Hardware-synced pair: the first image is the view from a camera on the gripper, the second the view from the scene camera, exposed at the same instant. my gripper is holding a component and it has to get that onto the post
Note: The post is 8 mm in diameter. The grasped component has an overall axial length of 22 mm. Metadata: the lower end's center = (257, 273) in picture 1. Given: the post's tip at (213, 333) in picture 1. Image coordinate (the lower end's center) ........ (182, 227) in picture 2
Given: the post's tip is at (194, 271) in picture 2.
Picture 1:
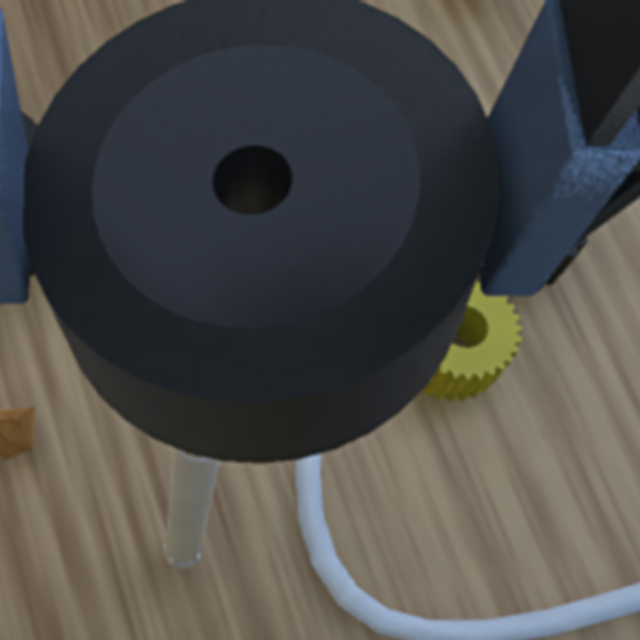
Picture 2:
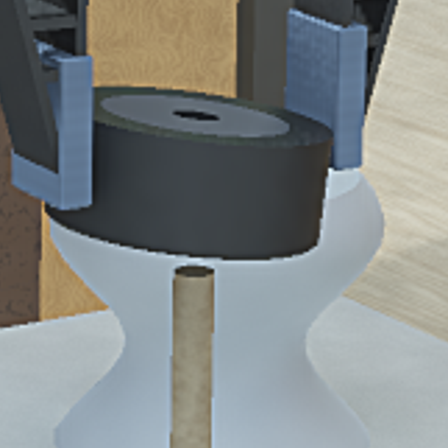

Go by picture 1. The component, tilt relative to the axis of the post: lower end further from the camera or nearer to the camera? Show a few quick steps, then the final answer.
If it were straight, the component would be seen about 29° from end-on
It's seen about 28° from end-on
Its tail end leans 29 - 28 = 1° nearer to the camera, so its lower end points further from the camera
Final answer: Further

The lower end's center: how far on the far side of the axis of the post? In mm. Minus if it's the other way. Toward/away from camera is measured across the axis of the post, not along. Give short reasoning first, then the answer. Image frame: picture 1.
Picture 1: lower end at (257, 273), post at (213, 333)
Picture 2: lower end at (182, 227), post at (194, 271)
Let g be the gap along the axis, d the offset away from picture 1's camera, and s the offset to the right in picture 1
s ≈ 4.3 mm
In picture 1 it looks 8.5 mm out along the axis: 0.43 g + 0.9 d - 0.03 s = 8.5
In picture 2 it looks 8.4 mm out along the axis: 0.95 g - 0.28 d - 0.1 s = 8.4
Solving: g = 10.6 mm, d = 4.5 mm
Final answer: 4.5

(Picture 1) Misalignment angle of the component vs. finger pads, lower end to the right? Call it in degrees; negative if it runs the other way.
7

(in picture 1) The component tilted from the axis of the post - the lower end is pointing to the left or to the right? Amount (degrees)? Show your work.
Lower end at (257, 273)
20 mm back along its center line: (252, 189)
If it were straight, that would be at (275, 186)
The difference has a component of 21.8 px to the left
At about 8.96 px/mm, that's 21.8 / 8.96 = 2.4 mm
Its tail end leans asin(2.4 / 20) = 7° that way, so its lower end points to the right
Final answer: 7° right
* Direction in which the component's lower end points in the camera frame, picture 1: [0.14, 0.31, 0.94]
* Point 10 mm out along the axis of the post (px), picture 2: (195, 221)
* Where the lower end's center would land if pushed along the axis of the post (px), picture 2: (181, 279)
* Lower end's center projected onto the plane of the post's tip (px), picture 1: (249, 310)

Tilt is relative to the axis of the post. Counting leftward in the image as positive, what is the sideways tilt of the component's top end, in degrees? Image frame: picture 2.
-6°

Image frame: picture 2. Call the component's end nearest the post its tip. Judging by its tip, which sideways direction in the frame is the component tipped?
Left
